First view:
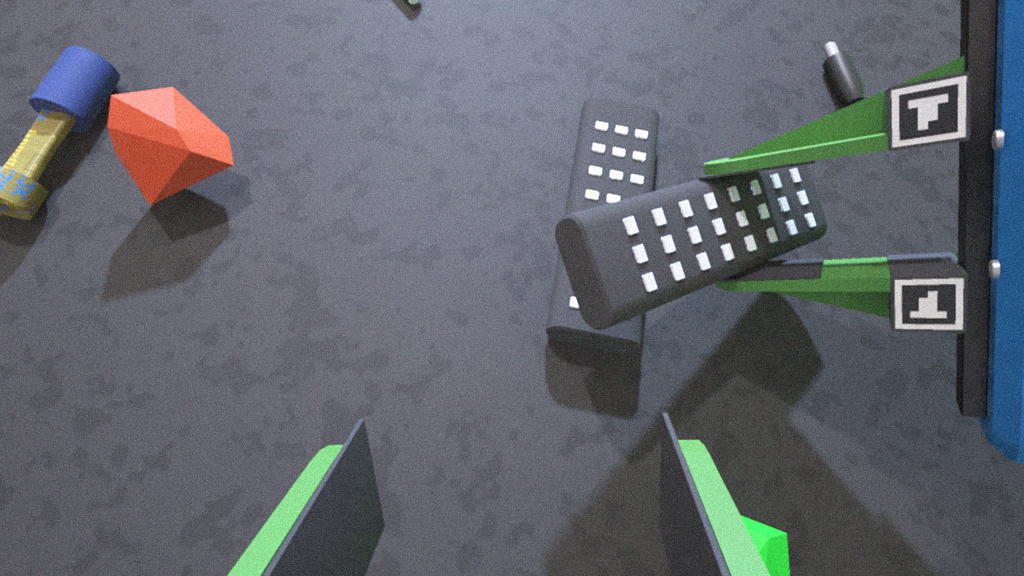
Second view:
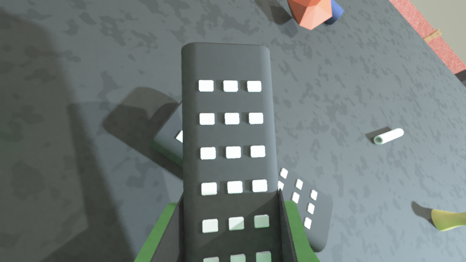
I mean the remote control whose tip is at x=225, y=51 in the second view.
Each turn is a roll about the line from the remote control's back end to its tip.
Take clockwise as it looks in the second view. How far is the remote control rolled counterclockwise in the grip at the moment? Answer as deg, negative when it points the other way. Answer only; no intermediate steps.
-15.1
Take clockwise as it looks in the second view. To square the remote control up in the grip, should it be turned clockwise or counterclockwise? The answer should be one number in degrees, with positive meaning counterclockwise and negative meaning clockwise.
15.1
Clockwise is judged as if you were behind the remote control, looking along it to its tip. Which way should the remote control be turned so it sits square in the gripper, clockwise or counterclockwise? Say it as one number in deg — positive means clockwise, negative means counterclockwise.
-15.1
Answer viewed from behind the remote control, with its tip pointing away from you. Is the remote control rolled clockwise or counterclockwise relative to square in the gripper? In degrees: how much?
15.1 degrees clockwise
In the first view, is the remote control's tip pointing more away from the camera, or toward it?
toward
